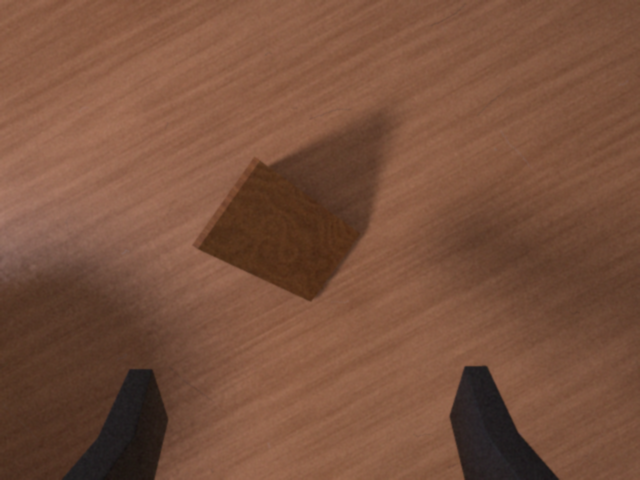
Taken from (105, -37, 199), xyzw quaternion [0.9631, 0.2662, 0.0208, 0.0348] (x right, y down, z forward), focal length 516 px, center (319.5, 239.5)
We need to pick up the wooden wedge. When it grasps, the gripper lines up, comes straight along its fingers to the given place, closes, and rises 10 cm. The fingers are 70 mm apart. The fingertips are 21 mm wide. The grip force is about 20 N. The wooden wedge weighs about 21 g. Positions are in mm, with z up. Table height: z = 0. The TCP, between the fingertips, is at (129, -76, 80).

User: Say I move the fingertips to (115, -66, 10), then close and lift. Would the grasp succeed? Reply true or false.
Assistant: false

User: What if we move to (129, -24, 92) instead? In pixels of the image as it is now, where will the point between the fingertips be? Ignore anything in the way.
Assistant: (438, 204)

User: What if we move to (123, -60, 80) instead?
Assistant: (321, 323)
